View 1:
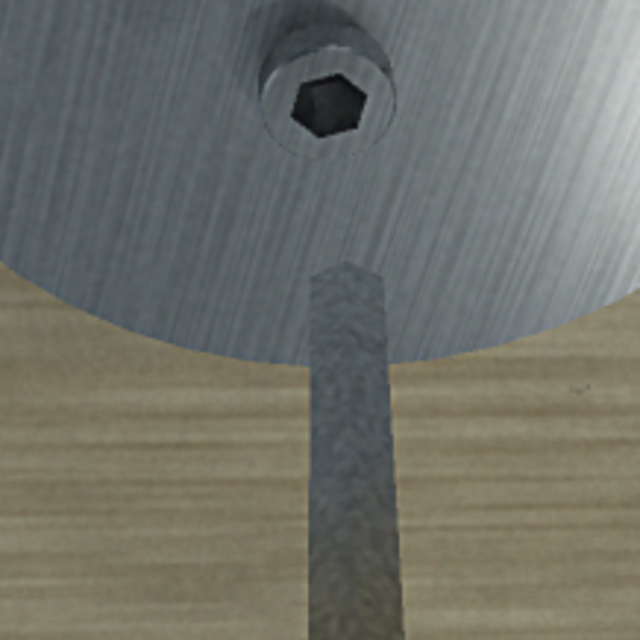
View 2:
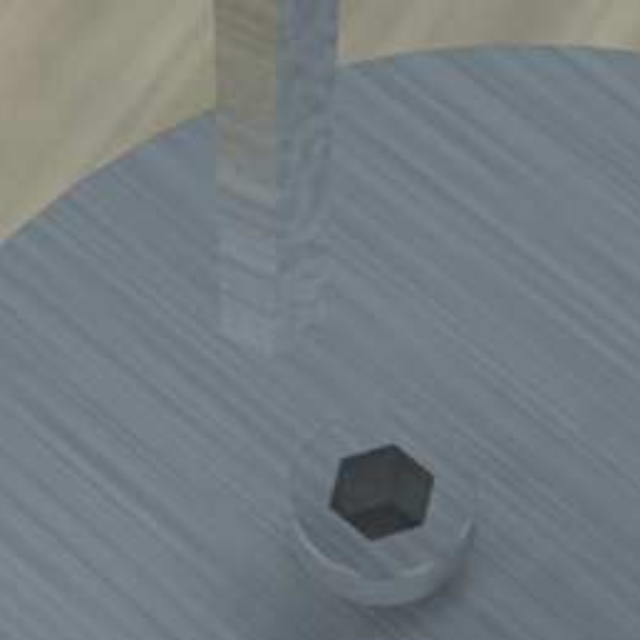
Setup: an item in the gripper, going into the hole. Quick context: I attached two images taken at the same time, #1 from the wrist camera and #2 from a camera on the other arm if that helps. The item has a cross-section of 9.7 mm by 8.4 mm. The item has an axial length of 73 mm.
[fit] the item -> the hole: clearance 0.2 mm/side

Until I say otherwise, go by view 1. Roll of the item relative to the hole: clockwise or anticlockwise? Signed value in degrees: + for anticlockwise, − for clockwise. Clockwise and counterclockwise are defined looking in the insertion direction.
15
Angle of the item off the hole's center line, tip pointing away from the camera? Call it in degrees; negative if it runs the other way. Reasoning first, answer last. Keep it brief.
If it were straight, the item would be seen about 41° from end-on
It's seen about 40° from end-on
Its back end leans 41 - 40 = 1° nearer to the camera, so its tip points further from the camera
Answer: 1
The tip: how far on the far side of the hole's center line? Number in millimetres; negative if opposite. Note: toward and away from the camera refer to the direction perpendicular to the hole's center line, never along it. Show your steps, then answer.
View 1: tip at (346, 290), hole at (329, 106)
View 2: tip at (271, 314), hole at (382, 491)
Let g be the gap along the axis, d the offset away from view 1's camera, and s the offset to the right in view 1
s ≈ -1.2 mm
In view 1 it looks 21.1 mm out along the axis: 0.56 g + 0.83 d = 21.1
In view 2 it looks -9.1 mm across the axis (right is positive): -0.94 d - 0.34 s = -9.1
Solving: g = 22.7 mm, d = 10.1 mm
Answer: 10.1
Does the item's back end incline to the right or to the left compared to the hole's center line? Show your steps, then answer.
Tip at (346, 290)
30 mm back along its center line: (351, 491)
If it were straight, that would be at (374, 493)
The difference has a component of 22.7 px to the left
At about 10.17 px/mm, that's 22.7 / 10.17 = 2.2 mm
Its back end leans asin(2.2 / 30) = 4° that way, so its tip points to the right
Answer: left
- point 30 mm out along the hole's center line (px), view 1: (352, 262)
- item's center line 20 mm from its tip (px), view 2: (273, 158)
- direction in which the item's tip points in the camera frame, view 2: [-0.04, 0.43, 0.90]
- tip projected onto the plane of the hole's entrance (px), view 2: (281, 446)
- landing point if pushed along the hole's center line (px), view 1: (329, 173)
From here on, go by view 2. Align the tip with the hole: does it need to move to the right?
yes
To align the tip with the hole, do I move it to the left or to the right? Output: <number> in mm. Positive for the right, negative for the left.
8.9
